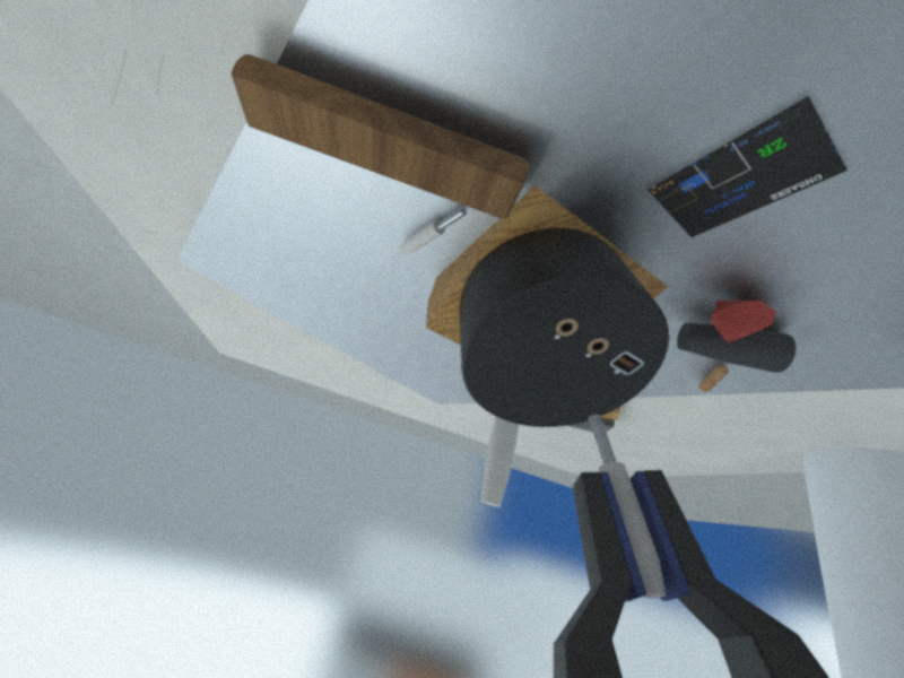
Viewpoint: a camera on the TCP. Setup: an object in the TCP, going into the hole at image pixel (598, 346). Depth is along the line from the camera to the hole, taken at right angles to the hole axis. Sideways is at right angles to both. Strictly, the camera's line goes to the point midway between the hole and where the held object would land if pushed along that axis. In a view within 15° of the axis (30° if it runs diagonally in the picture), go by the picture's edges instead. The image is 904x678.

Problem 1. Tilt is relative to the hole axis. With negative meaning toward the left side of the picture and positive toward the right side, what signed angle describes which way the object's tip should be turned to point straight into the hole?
-3°
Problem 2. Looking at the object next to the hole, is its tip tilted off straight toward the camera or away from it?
Its tip is tilted off toward the camera.
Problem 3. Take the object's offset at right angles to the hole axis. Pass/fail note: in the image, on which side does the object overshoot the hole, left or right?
Left
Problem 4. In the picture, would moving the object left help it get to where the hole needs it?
No
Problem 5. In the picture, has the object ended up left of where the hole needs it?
Yes
